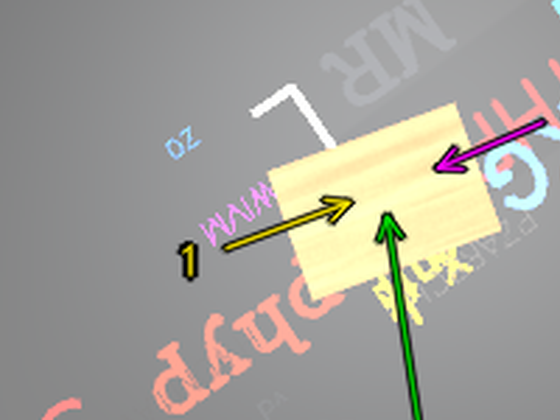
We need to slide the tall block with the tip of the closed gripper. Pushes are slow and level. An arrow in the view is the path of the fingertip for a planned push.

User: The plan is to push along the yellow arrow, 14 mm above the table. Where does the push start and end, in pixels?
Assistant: From (225, 248) to (349, 202)

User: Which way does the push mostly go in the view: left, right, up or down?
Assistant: right

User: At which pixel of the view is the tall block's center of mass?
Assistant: (384, 193)

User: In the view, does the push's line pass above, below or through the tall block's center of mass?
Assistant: Through it

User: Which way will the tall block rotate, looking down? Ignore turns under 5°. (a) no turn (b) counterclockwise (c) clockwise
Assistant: a
